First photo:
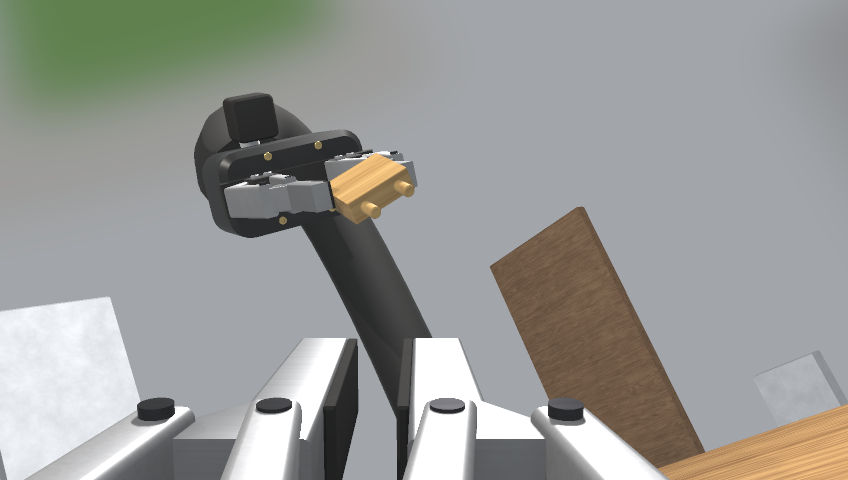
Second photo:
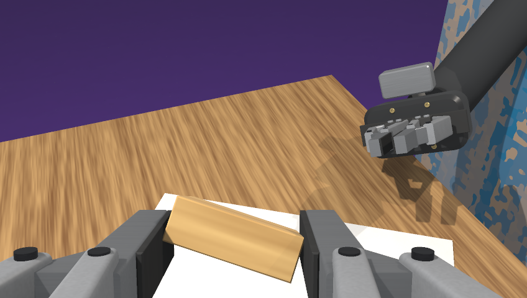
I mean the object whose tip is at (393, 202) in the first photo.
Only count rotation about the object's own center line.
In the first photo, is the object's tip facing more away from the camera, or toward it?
Toward
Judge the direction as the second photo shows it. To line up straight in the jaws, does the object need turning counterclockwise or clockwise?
Counterclockwise
